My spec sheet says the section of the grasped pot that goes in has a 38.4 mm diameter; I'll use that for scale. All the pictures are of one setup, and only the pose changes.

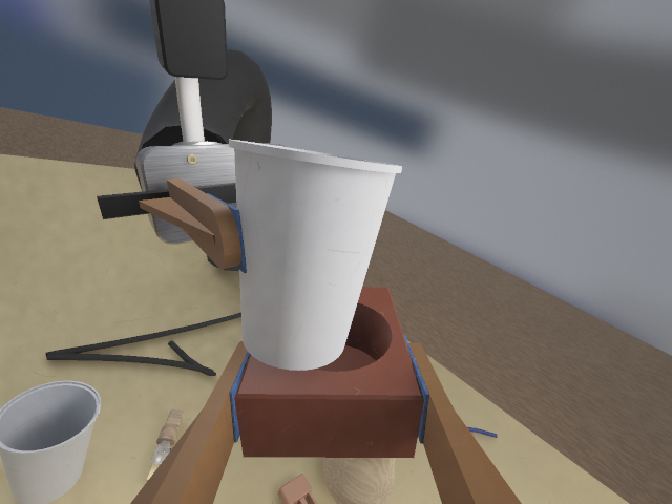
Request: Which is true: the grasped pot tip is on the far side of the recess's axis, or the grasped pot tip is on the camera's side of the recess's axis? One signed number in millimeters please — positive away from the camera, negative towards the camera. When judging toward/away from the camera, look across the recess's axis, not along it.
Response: -8
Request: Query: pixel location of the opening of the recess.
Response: (335, 329)

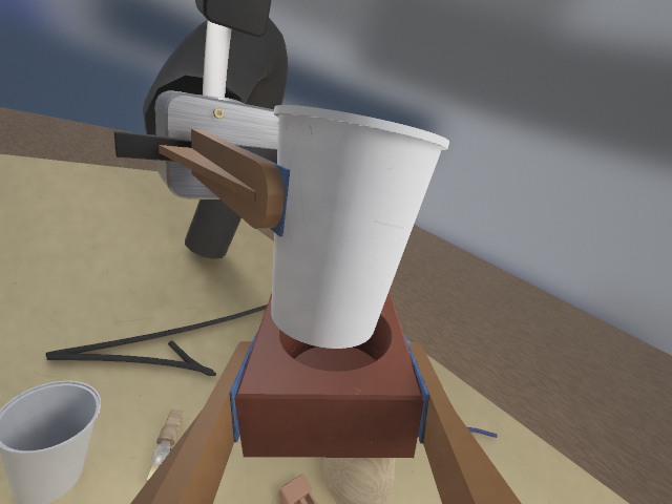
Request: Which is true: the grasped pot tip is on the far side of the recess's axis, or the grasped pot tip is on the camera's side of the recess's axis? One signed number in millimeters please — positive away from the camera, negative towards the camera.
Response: -8
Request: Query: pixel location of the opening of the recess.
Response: (335, 329)

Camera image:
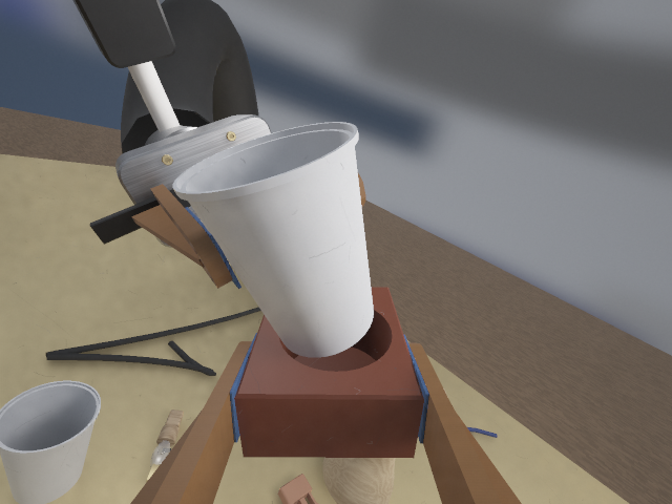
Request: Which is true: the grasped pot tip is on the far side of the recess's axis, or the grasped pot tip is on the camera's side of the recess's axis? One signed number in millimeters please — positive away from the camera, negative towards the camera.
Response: -1
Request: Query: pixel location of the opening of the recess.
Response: (335, 329)

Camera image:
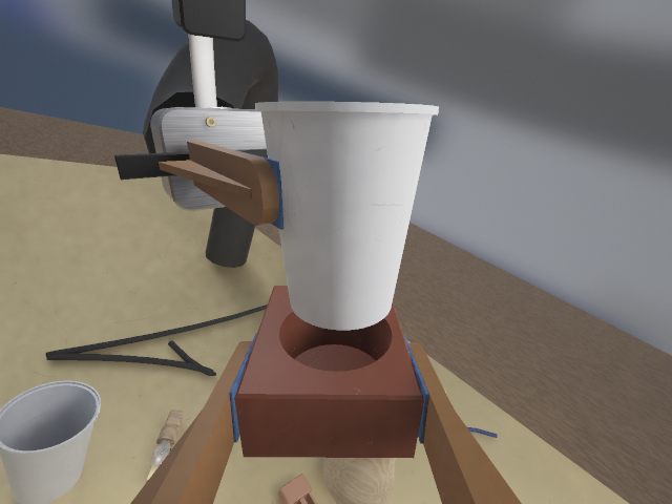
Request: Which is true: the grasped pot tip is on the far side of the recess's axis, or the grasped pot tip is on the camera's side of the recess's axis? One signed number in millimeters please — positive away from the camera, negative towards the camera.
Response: -2
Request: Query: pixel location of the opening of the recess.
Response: (335, 329)

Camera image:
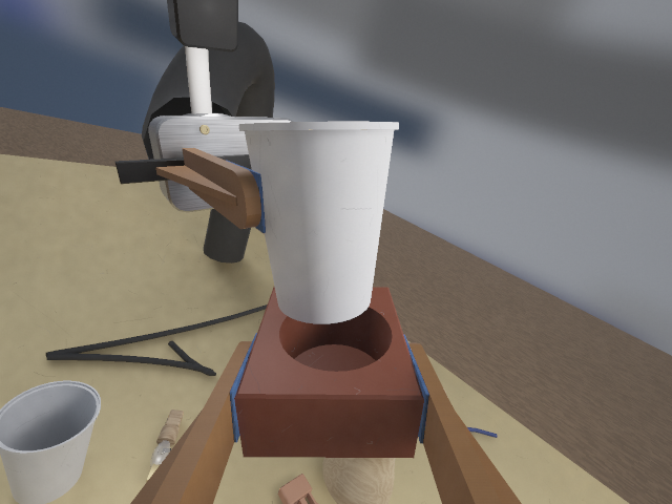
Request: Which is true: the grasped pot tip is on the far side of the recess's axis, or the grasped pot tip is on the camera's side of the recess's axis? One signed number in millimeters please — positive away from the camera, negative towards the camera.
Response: 7
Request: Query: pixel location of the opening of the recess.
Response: (335, 329)

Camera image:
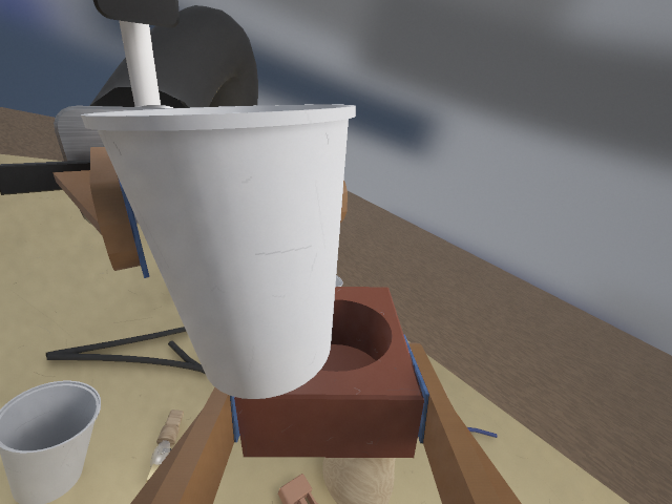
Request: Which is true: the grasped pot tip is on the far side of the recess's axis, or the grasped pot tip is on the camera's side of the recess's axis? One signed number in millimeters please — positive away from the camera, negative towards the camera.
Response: -25
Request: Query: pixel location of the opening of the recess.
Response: (335, 329)

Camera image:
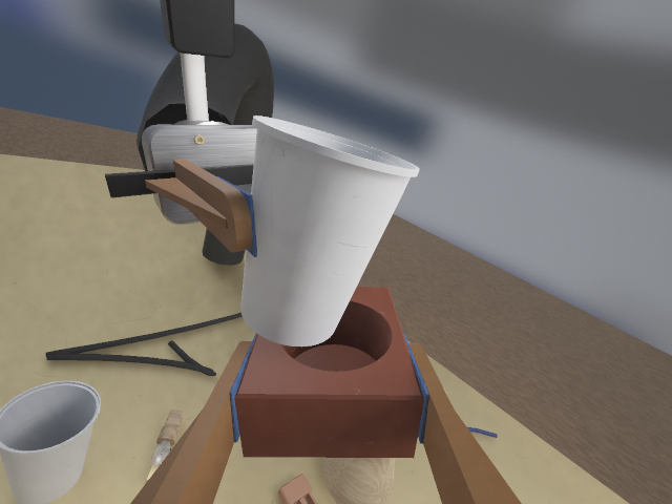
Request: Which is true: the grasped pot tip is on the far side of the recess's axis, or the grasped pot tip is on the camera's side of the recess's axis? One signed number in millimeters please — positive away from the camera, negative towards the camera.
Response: 1
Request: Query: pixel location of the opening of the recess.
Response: (335, 329)
